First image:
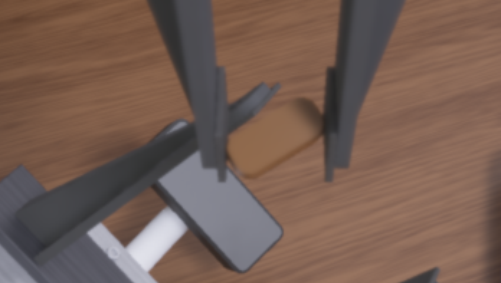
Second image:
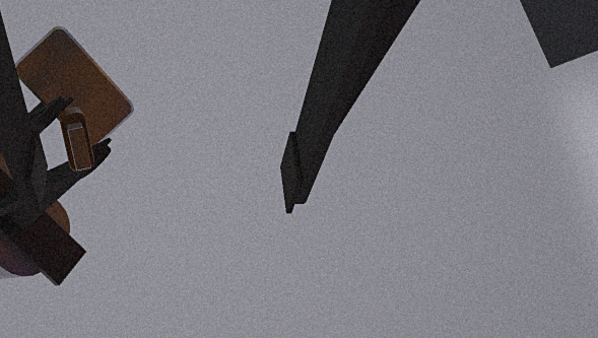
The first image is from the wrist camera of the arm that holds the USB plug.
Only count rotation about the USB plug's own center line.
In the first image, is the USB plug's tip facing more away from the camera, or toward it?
Away

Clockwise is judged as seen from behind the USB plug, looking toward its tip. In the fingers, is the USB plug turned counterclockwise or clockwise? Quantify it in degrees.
31 degrees counterclockwise
